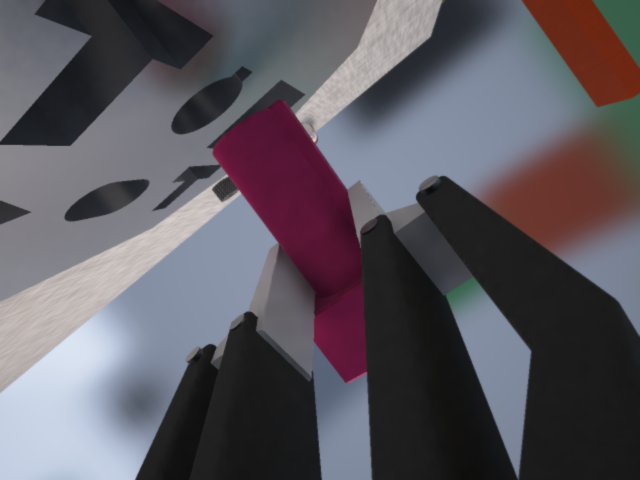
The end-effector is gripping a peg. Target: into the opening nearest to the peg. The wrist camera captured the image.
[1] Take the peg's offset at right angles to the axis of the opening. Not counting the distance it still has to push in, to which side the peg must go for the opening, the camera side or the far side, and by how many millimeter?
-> To the far side, 1.4 mm.
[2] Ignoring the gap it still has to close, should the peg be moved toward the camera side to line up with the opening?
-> No
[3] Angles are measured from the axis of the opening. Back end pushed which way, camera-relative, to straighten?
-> Toward the camera.
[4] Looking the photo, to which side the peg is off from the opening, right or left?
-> Right
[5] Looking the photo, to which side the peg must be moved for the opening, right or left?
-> Left
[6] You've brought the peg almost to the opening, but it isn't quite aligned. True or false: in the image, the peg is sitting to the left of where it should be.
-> False
